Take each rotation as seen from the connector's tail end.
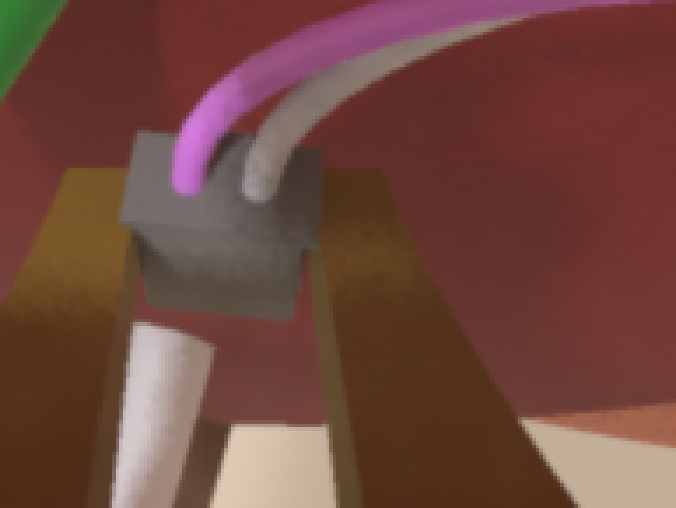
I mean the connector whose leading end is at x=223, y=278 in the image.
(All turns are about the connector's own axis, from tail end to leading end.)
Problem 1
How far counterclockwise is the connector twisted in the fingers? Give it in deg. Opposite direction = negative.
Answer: -6.3
